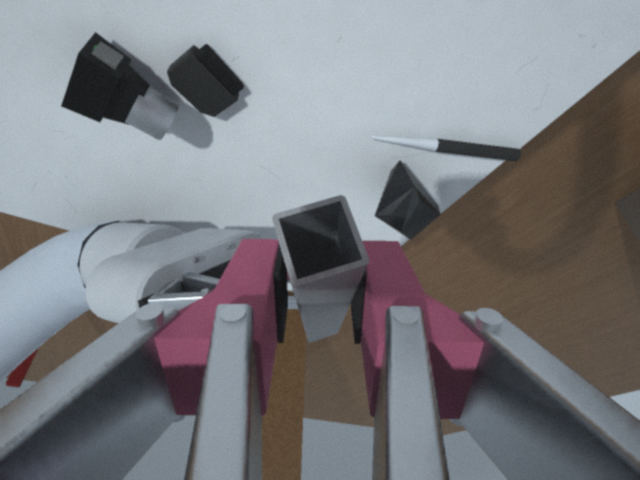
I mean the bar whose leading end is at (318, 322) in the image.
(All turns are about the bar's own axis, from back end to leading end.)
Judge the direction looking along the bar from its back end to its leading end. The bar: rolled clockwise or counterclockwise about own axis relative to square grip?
Counterclockwise
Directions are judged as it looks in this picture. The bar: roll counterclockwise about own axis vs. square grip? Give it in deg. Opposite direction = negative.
+18
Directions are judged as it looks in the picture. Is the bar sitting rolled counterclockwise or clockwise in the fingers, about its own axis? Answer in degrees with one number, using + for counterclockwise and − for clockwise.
+18
